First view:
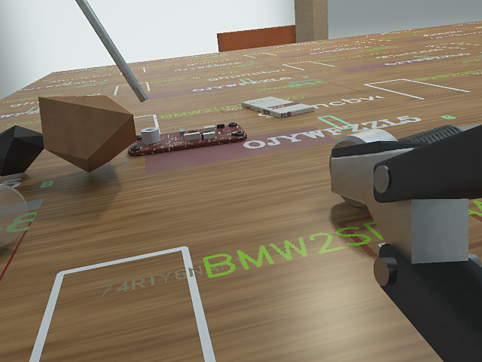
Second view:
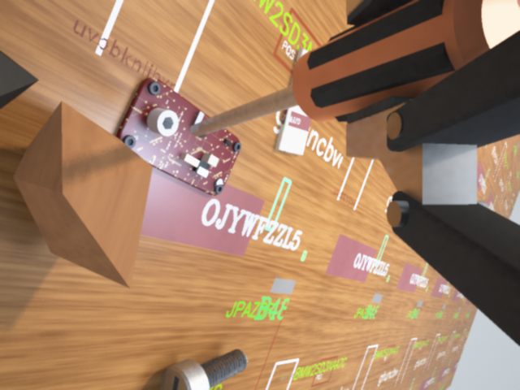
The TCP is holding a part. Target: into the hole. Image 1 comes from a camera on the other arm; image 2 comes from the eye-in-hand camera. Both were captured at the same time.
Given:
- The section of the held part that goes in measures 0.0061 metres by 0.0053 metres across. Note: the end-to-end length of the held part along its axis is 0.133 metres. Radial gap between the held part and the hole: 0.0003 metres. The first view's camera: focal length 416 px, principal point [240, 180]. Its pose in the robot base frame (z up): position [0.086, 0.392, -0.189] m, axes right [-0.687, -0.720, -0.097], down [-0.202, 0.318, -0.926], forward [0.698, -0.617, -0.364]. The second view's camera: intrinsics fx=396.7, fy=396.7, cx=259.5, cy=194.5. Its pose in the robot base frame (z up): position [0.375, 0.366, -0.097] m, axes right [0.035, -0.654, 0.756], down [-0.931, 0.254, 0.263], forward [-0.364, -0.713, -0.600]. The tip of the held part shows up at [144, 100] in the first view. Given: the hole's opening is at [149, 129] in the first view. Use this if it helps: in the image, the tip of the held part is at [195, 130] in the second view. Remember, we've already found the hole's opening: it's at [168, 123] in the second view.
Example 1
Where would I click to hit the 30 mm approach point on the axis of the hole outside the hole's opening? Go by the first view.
[141, 85]

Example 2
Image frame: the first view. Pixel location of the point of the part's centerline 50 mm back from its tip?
[101, 32]

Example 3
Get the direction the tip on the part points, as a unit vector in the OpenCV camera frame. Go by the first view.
[0.50, 0.83, 0.26]

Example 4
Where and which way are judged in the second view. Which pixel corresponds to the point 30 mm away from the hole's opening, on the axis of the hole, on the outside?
[210, 133]

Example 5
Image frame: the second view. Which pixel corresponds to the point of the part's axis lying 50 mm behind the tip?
[252, 110]

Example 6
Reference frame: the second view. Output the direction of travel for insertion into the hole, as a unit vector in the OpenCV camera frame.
[-0.76, -0.26, 0.60]

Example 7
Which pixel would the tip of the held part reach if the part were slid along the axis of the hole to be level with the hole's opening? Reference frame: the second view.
[168, 123]

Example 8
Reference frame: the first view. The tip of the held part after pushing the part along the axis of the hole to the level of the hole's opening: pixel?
[150, 129]

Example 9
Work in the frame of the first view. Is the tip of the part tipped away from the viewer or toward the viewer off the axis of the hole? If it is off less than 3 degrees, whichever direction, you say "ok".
Toward

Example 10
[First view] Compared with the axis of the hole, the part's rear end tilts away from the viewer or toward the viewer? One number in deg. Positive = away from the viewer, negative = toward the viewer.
+10

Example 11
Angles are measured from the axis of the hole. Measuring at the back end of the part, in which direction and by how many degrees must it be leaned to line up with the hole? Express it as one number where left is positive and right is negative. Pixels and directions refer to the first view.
-23°

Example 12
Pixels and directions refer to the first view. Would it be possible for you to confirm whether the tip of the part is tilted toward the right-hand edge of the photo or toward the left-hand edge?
It is tilted toward the right-hand edge.

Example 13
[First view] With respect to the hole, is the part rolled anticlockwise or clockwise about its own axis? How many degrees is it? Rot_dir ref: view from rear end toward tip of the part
Anticlockwise, 21 degrees
